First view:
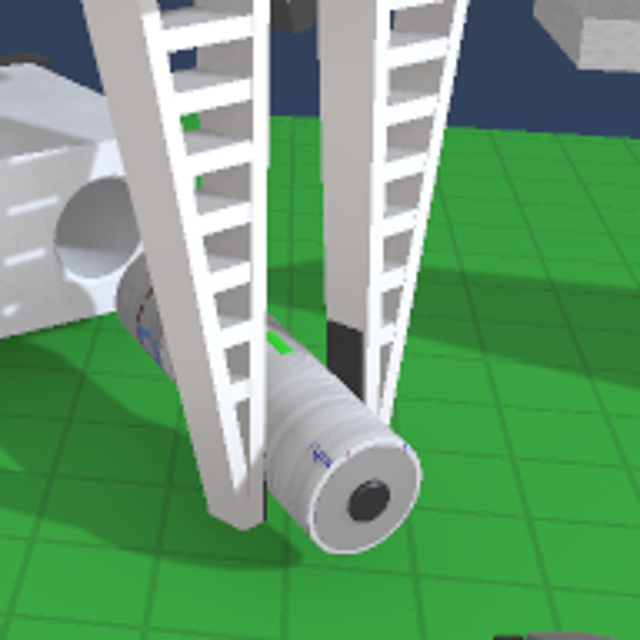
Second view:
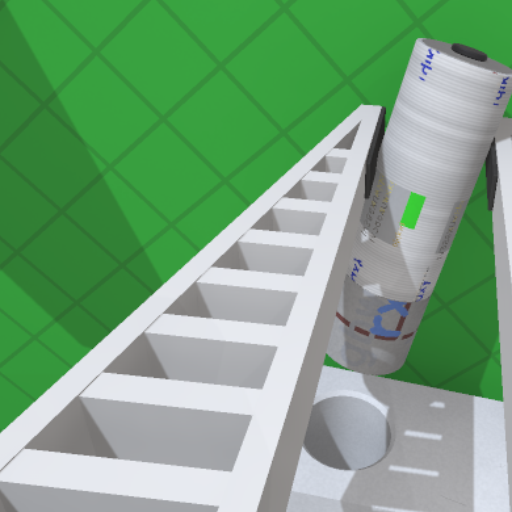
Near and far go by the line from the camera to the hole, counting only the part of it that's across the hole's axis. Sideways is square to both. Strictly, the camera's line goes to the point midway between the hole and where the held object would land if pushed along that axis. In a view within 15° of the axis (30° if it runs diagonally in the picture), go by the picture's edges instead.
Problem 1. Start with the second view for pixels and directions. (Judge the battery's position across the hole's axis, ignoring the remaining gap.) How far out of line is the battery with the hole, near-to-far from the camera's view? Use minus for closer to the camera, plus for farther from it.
+5.0 mm
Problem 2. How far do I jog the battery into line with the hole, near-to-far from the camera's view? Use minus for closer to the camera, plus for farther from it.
-5.0 mm
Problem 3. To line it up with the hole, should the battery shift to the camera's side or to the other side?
the camera's side
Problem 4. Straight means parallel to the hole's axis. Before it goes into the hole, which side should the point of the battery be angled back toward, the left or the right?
It should be angled back toward the right.
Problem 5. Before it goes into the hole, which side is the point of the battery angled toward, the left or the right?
It's angled toward the left.
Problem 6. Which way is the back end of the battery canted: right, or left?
It's canted right.
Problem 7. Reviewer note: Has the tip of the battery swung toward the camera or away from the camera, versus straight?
The tip has swung 5.8° toward the camera.
